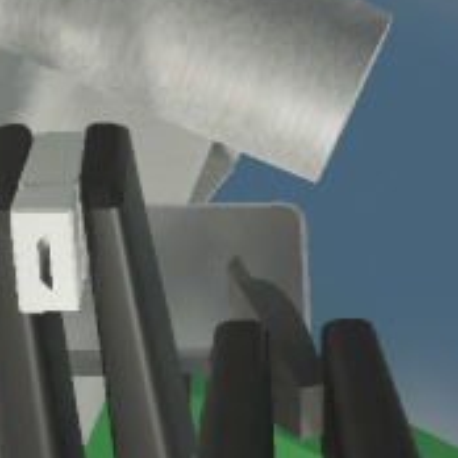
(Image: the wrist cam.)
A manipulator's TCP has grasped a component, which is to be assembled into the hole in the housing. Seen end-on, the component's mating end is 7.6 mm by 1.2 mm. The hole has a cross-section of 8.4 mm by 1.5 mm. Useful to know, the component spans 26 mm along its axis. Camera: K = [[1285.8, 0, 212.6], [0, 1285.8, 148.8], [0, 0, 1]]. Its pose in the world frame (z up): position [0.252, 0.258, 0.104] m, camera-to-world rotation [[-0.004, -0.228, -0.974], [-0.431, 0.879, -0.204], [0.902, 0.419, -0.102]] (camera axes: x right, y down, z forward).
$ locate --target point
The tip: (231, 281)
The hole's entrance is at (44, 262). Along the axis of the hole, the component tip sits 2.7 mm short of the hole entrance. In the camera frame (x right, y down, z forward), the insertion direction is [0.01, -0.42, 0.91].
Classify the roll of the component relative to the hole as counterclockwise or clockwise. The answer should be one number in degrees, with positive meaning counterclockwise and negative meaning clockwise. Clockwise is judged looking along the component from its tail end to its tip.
0
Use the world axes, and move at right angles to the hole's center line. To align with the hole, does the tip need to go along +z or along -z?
-z
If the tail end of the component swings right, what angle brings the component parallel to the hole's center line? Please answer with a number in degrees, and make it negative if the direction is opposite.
-18
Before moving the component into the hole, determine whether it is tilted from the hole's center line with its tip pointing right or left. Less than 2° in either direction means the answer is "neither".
Left
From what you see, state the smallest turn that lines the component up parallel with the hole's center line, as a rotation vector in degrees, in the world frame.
[-11, 13, 5]
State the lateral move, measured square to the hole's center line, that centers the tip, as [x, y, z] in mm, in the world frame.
[0.6, 8.9, -20.6]
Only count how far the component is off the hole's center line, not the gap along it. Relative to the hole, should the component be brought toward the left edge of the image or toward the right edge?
It should be brought toward the left edge.
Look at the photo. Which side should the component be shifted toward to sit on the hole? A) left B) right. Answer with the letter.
A
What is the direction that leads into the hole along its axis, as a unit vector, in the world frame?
[-0.78, -0.56, -0.26]
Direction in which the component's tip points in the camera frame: [-0.30, -0.42, 0.86]
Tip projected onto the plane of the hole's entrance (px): (231, 270)
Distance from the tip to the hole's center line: 22 mm
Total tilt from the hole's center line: 18°
